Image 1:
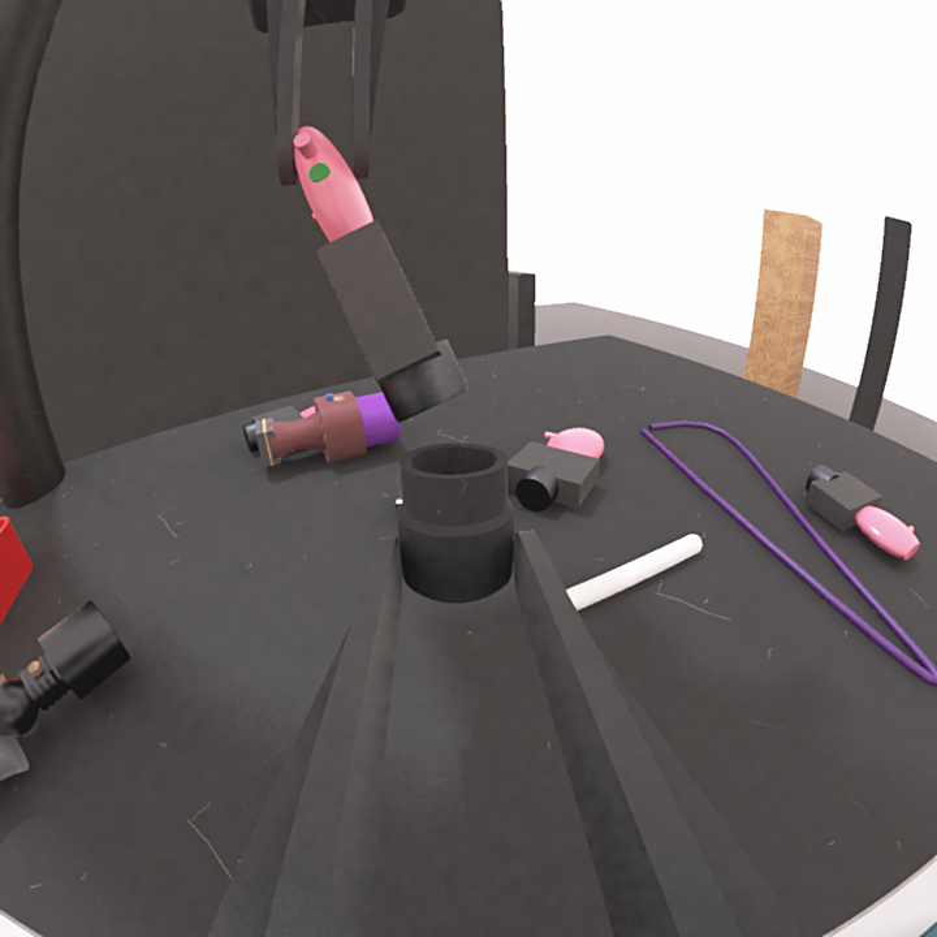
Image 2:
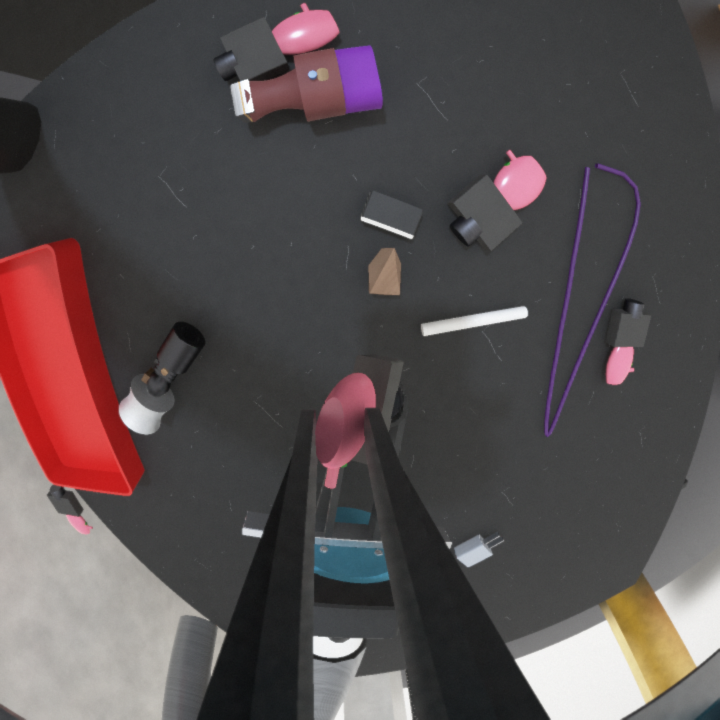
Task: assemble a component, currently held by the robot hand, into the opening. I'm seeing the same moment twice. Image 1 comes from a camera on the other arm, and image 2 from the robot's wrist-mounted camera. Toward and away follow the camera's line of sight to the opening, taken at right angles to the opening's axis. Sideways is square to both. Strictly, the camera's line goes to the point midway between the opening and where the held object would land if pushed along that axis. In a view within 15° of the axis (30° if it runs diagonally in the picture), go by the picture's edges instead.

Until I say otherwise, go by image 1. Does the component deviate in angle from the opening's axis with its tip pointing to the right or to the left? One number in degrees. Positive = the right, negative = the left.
23
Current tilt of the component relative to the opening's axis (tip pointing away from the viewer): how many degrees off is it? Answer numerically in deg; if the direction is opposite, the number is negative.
-11
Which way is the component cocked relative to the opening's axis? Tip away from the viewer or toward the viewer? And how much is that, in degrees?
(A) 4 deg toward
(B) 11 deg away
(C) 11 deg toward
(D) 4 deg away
C
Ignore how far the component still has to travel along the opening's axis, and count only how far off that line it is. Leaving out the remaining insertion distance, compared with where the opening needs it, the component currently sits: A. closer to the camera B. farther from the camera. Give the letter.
B
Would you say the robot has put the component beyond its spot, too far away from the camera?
Yes
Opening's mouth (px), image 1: [453, 458]
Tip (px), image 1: [433, 406]
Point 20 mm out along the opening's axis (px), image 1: [450, 363]
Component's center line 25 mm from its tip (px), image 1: [386, 305]
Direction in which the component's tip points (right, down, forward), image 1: [0.42, 0.89, 0.16]
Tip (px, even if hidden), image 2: [384, 398]
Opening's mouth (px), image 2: [385, 408]
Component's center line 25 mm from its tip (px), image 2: [371, 406]
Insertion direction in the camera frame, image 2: [-0.10, -0.27, 0.96]
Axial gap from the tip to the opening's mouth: 9.5 mm
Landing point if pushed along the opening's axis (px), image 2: [381, 391]
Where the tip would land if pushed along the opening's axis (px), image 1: [435, 447]
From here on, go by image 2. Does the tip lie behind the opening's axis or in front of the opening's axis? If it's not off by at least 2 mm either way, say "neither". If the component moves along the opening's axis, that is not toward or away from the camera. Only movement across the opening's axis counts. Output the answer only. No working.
In front
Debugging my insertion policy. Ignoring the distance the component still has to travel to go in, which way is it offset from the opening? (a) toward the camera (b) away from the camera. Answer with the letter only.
a
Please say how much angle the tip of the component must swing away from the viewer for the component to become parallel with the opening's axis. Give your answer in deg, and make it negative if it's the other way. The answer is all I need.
-22
